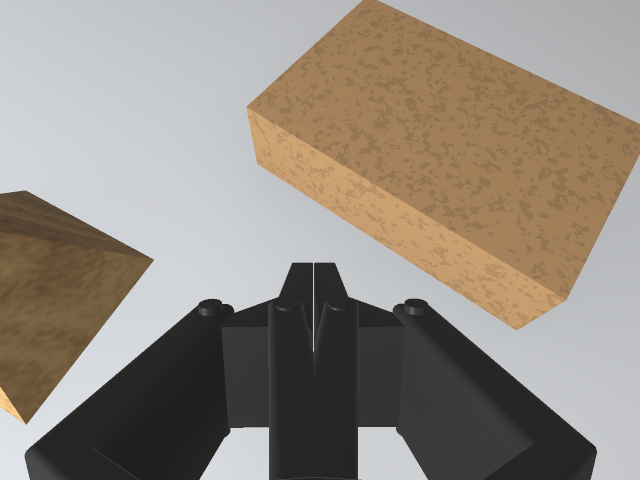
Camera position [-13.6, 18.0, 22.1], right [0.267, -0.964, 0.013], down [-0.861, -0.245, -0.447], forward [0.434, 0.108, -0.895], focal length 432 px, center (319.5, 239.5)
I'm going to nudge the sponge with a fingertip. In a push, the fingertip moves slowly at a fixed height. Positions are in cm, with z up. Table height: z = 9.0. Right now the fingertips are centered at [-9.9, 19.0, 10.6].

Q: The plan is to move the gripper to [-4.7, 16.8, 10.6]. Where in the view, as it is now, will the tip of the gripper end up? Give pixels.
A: [421, 170]

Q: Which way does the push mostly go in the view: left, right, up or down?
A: up

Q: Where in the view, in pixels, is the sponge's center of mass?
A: [435, 148]

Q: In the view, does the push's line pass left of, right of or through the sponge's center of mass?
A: Through it

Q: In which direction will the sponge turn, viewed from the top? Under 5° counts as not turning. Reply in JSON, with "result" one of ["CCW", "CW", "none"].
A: {"result": "none"}

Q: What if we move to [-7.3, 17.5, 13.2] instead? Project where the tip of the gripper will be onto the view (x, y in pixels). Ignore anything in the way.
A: [399, 187]

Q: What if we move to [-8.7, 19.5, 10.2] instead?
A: [309, 264]

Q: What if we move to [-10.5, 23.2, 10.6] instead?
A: [164, 283]
